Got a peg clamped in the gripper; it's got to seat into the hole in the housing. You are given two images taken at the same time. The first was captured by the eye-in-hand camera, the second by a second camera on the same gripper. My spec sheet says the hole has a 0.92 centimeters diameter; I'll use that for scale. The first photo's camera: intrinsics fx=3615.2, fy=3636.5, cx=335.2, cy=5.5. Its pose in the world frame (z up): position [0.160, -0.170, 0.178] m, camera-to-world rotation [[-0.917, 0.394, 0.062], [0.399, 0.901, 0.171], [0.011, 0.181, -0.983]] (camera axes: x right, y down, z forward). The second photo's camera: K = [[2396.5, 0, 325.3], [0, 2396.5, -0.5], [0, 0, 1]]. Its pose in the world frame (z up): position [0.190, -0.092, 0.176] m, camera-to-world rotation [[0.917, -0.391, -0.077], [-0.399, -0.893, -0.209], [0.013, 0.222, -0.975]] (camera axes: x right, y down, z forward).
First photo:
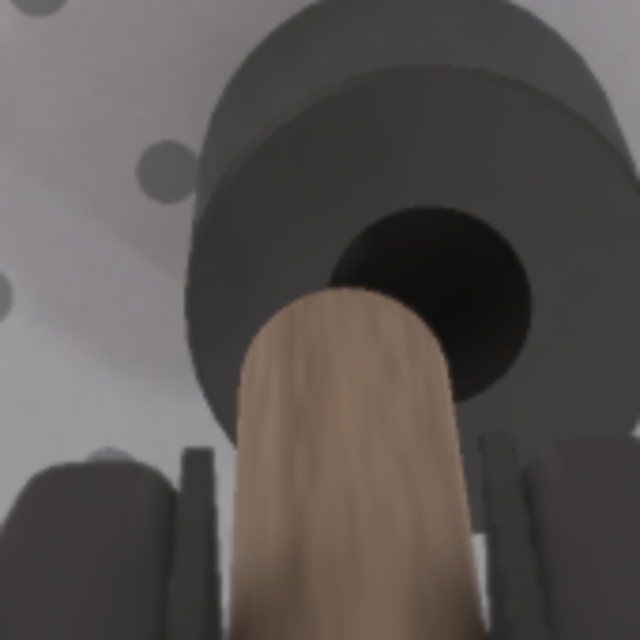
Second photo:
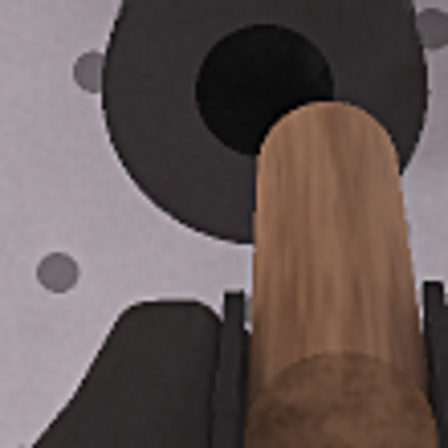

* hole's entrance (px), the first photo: [429, 307]
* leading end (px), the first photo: [344, 390]
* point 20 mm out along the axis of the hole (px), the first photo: [447, 442]
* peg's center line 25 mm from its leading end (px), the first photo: [354, 604]
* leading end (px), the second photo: [327, 169]
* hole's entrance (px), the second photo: [265, 91]
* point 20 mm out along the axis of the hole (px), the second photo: [260, 180]
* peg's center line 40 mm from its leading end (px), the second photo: [340, 432]
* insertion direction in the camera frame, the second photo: [-0.01, -0.22, 0.97]
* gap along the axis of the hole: 15.4 mm
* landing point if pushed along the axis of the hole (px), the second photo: [324, 102]
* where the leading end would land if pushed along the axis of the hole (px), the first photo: [339, 291]
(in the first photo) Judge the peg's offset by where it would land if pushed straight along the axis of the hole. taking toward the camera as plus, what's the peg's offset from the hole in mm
+1.1 mm
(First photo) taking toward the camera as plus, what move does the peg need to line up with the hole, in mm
-1.1 mm
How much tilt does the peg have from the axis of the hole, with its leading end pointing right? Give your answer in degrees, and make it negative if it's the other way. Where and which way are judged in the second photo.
0
